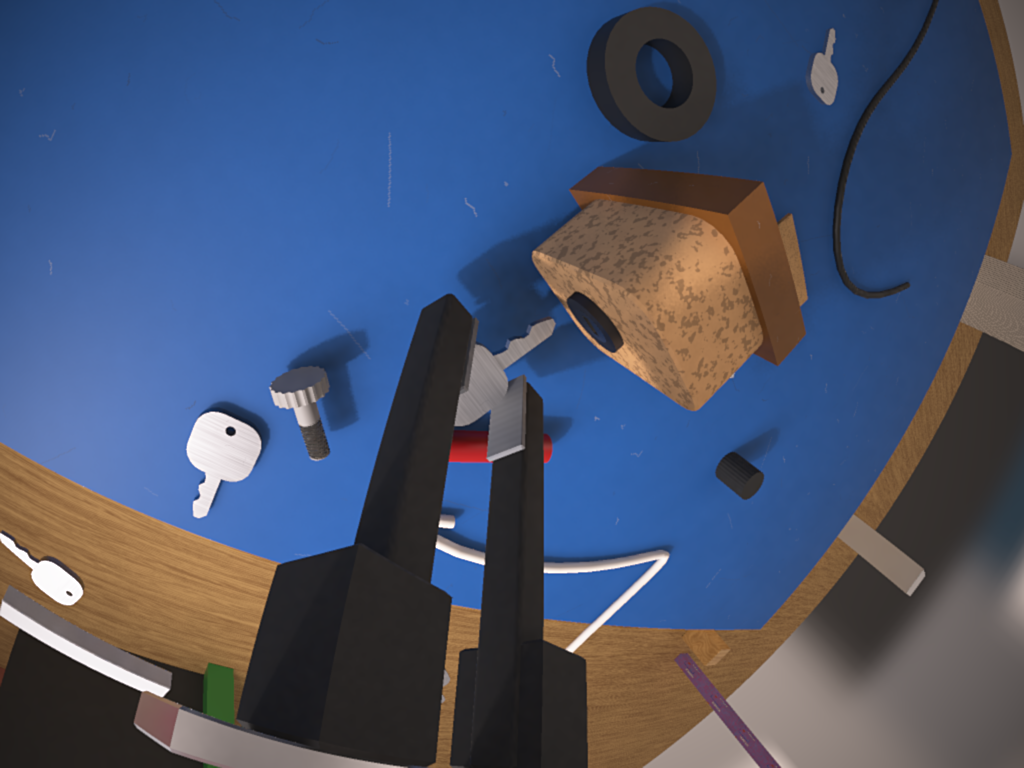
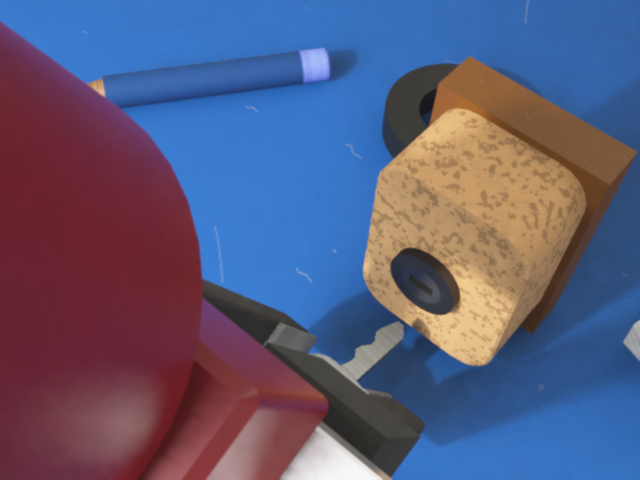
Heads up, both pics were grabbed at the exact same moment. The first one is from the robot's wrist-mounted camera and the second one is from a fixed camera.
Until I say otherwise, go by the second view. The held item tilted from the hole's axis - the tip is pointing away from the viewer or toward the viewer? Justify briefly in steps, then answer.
If it were straight, the held item would be seen about 62° from end-on
It's seen about 66° from end-on
Its tail end leans 66 - 62 = 4° away from the viewer, so its tip points toward the viewer
Final answer: toward
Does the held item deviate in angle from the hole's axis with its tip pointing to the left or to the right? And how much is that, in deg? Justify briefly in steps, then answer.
Tip at [400, 325]
20 mm back along its center line: [353, 368]
If it were straight, that would be at [357, 371]
The difference has a component of 5.7 px to the left
At about 3.56 px/mm, that's 5.7 / 3.56 = 1.6 mm
Its tail end leans asin(1.6 / 20) = 5° that way, so its tip points to the right
Final answer: right, 5 degrees
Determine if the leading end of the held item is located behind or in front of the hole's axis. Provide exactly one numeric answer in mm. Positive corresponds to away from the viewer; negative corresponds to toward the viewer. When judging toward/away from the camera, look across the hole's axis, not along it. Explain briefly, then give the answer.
The second view: tip at [400, 325], hole at [421, 285]
The first view: tip at [552, 319], hole at [590, 325]
Let g be the gap along the axis, d the offset away from the second view's camera, and s the offset to the right in the second view
s ≈ 3.5 mm
In the second view it looks 12.8 mm out along the axis: 0.86 g + 0.51 d = 12.8
In the first view it looks -9.9 mm across the axis (down is positive): -0.76 d + 0.65 s = -9.9
Solving: g = 5.4 mm, d = 16.0 mm
Final answer: 16.0
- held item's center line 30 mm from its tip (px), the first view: [478, 374]
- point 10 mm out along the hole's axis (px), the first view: [566, 347]
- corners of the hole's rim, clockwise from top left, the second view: [410, 274], [433, 290], [431, 296], [409, 280]
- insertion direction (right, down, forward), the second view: [0.65, -0.60, 0.47]
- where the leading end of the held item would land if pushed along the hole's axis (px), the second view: [411, 314]
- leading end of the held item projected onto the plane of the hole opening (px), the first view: [564, 309]
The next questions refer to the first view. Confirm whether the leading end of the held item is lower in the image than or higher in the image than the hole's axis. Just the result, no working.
higher
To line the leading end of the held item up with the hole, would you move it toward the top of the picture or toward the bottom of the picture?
down
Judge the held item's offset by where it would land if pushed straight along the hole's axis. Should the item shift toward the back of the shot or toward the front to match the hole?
Toward the front
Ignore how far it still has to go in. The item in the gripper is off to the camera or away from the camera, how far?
Away from the camera, 13.5 mm.
